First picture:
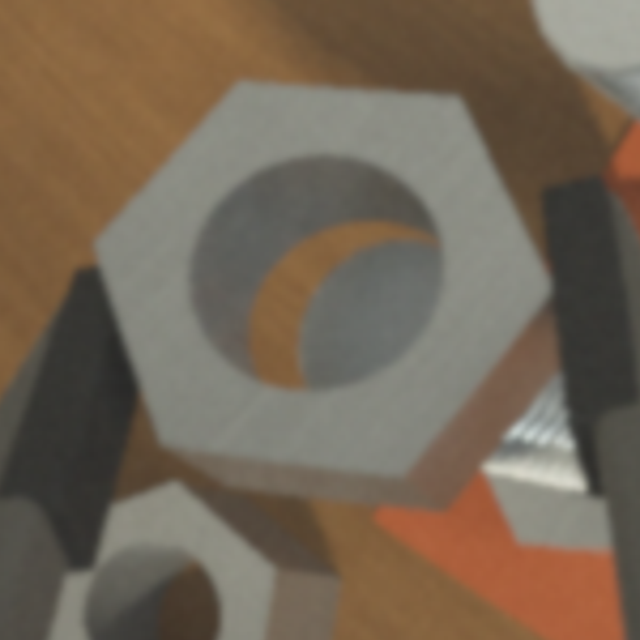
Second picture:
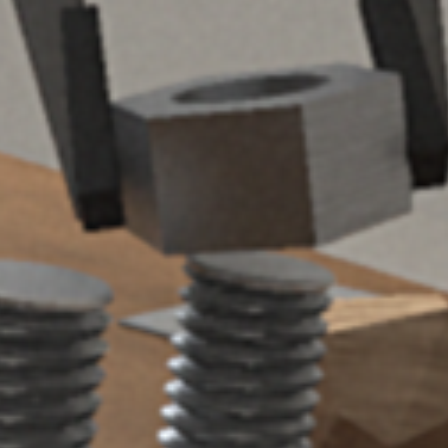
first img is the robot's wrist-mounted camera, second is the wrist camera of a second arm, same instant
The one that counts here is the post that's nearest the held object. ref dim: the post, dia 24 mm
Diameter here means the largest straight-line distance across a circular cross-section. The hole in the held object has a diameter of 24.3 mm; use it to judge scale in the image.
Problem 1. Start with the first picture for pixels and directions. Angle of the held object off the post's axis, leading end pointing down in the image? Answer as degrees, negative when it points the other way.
10
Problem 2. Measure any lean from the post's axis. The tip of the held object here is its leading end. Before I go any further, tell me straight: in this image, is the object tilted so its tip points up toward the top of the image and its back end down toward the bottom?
No
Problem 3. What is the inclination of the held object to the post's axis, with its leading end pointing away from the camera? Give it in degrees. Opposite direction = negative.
11
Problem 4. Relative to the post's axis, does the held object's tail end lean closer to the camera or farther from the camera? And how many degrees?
11 degrees closer
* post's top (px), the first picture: [391, 338]
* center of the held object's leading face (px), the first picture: [364, 327]
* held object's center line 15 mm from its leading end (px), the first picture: [328, 286]
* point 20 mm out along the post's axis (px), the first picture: [297, 301]
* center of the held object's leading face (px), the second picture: [265, 222]
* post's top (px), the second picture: [260, 263]
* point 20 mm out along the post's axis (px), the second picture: [279, 132]
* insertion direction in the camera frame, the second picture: [-0.12, 0.98, 0.16]
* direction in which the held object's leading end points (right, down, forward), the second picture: [0.14, 0.97, 0.19]
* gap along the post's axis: 6.3 mm
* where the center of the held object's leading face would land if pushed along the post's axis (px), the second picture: [259, 263]
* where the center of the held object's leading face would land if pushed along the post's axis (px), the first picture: [391, 338]
